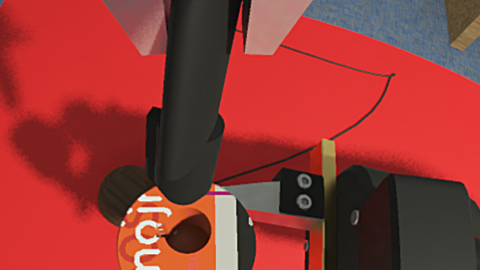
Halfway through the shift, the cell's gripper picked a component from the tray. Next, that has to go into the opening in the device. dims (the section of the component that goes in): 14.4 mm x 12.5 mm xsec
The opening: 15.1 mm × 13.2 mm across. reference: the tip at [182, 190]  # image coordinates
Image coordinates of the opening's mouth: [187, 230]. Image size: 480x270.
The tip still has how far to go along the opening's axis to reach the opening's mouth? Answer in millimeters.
20.6 mm
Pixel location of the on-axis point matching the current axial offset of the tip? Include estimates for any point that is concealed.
[182, 204]
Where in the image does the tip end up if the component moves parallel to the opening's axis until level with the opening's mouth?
[187, 218]
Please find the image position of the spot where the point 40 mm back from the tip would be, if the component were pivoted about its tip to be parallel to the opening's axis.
[163, 71]
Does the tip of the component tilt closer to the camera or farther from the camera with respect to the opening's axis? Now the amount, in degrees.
closer, 17 degrees
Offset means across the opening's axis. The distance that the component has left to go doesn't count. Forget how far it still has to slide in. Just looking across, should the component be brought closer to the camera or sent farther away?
closer
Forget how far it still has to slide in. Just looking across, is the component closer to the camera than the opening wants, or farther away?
farther away
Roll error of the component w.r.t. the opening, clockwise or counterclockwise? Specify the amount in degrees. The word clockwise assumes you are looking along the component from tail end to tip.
clockwise, 16 degrees
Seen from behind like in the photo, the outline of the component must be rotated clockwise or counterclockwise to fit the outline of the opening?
counterclockwise
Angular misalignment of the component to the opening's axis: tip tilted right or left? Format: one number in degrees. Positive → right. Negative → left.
-11
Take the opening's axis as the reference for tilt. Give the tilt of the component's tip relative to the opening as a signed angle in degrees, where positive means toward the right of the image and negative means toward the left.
-11°
